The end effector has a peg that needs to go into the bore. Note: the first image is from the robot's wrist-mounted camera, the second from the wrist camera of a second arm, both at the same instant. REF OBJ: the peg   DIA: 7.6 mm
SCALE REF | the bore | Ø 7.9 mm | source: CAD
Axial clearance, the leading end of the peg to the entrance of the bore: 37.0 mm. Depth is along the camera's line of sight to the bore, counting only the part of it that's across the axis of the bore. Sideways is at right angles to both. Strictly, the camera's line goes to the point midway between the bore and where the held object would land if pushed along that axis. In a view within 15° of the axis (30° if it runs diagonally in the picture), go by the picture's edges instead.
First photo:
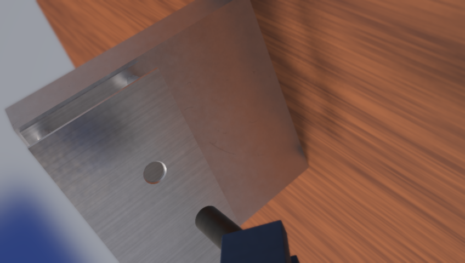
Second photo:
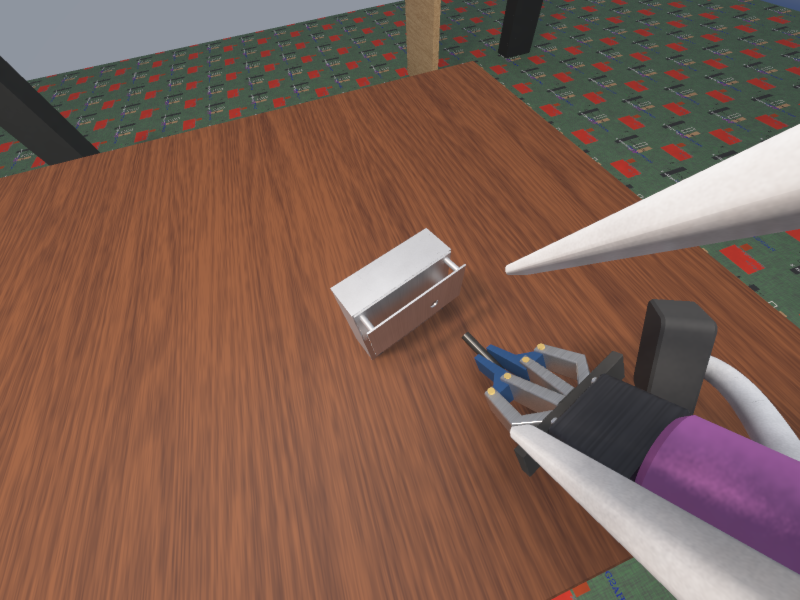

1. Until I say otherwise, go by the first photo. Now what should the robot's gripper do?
It's lined up and straight, so guide it straight in.
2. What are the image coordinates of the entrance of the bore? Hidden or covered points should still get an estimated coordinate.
[155, 172]
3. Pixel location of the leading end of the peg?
[206, 218]
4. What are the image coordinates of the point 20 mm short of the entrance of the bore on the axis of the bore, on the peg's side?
[180, 194]
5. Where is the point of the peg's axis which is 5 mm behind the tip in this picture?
[216, 226]
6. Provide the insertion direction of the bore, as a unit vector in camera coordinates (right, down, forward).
[-0.55, -0.26, 0.79]
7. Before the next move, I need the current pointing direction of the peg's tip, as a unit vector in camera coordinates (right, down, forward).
[-0.55, -0.26, 0.79]
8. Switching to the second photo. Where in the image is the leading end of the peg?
[464, 335]
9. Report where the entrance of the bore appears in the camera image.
[434, 303]
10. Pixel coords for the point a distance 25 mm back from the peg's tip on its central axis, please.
[488, 358]
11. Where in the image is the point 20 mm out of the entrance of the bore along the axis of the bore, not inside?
[450, 320]
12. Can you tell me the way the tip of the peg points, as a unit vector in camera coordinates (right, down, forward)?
[-0.61, -0.67, 0.43]
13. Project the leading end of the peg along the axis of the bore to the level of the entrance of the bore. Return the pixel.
[434, 303]
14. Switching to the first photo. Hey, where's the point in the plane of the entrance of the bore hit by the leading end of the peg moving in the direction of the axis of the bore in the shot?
[155, 172]
